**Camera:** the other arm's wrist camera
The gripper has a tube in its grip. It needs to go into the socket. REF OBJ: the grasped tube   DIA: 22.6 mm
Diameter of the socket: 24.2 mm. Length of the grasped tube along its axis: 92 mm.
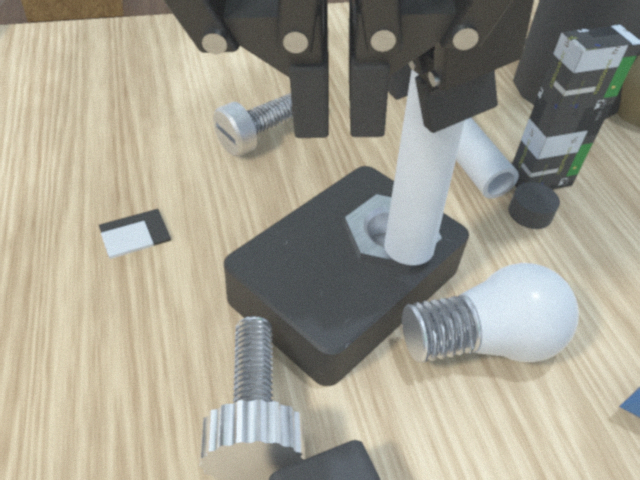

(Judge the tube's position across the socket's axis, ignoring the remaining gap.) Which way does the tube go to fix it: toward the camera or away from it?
Away from the camera, 11 mm.
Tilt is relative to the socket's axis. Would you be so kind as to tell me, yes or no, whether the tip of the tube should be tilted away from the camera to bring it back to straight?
Yes
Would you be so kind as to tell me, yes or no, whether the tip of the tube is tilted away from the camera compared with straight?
No
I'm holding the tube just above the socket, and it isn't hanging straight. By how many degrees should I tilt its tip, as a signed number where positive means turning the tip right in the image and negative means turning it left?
-2°
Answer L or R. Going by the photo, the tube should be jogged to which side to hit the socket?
L
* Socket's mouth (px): (393, 227)
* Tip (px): (409, 247)
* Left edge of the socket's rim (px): (368, 221)
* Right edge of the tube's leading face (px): (433, 252)
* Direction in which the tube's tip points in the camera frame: [-0.04, 0.72, 0.69]
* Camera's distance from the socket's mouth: 28.8 cm
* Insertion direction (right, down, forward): [-0.06, 0.67, 0.74]
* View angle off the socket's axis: 45 degrees
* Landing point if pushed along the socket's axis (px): (408, 248)
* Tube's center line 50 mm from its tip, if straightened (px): (430, 163)
